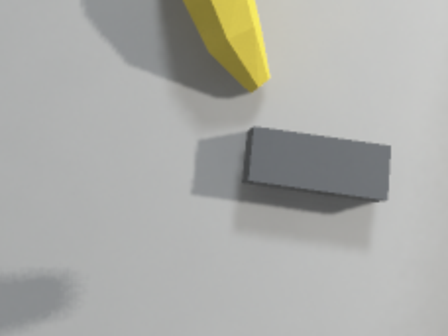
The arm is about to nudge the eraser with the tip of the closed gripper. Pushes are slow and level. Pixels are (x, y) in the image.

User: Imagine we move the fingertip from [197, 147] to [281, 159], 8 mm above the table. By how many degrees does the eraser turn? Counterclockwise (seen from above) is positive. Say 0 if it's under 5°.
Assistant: 0
